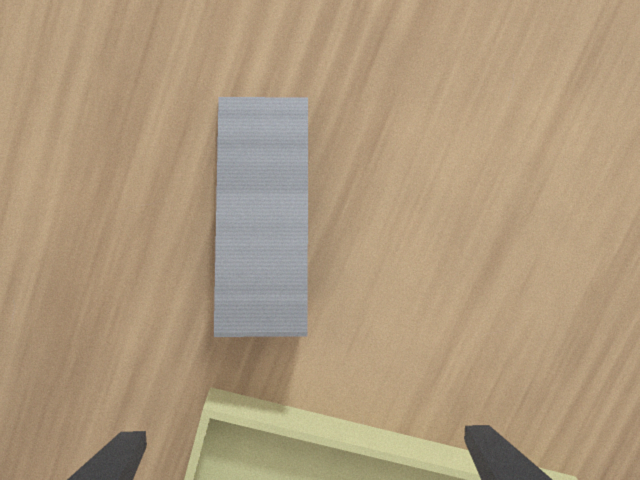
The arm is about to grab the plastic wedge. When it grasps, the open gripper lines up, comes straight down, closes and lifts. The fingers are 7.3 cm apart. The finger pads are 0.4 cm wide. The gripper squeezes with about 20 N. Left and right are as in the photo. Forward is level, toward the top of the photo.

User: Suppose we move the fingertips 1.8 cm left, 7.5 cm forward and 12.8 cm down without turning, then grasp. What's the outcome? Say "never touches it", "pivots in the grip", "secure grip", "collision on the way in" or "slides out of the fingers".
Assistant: never touches it
